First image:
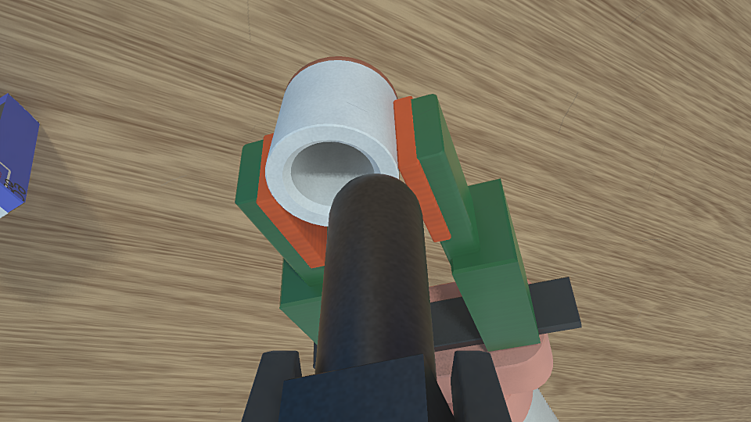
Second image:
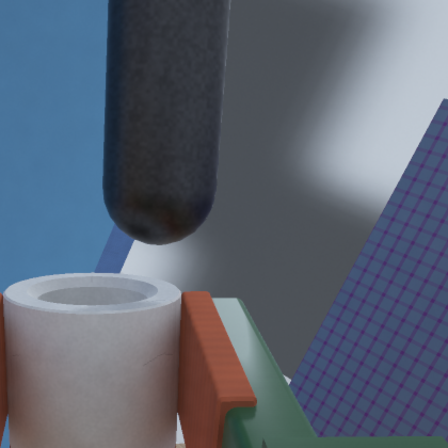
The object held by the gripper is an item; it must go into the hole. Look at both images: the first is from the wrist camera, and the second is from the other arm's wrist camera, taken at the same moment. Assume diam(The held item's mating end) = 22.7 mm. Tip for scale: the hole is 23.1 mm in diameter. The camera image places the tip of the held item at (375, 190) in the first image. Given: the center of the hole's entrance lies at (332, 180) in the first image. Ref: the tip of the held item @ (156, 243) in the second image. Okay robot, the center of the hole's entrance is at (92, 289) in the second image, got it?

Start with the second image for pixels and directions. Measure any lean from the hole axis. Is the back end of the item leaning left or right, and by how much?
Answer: Right, 2°
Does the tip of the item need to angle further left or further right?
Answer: Further right
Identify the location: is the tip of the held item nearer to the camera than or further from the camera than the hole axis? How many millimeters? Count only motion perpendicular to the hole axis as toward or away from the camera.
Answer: further, 1.3 mm
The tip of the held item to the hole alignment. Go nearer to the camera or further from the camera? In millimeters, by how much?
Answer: nearer, 1.3 mm
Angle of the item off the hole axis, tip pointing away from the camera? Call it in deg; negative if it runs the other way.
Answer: -1
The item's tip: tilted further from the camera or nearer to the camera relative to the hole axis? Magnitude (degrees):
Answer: nearer, 1°
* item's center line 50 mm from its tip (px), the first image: (375, 357)
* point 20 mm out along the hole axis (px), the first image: (325, 232)
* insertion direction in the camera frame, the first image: [0.03, -0.68, 0.74]
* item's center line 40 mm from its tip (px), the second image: (167, 32)
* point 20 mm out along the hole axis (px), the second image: (92, 191)
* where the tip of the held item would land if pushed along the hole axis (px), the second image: (155, 288)
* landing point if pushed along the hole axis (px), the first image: (376, 167)
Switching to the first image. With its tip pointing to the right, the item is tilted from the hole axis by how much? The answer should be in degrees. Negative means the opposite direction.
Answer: -1
